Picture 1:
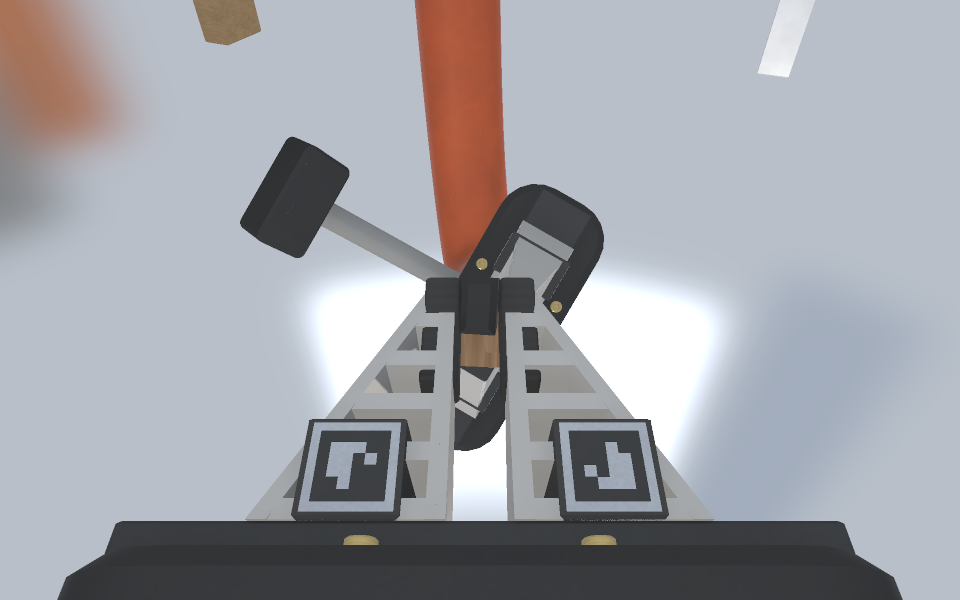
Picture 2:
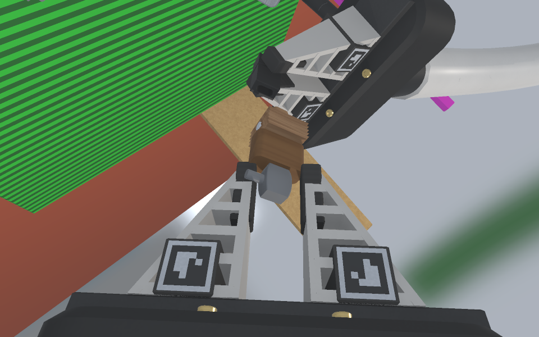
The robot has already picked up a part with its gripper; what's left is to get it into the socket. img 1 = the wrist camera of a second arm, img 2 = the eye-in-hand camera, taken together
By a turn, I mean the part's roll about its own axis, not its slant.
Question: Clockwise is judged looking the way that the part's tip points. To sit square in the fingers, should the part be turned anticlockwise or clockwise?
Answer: Anticlockwise

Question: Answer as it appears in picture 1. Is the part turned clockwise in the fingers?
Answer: No

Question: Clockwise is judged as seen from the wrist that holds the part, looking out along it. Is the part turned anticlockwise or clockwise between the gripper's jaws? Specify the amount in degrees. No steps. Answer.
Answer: 28.0 degrees clockwise

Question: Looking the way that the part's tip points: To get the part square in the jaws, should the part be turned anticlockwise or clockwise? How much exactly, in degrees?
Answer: 28.0 degrees anticlockwise
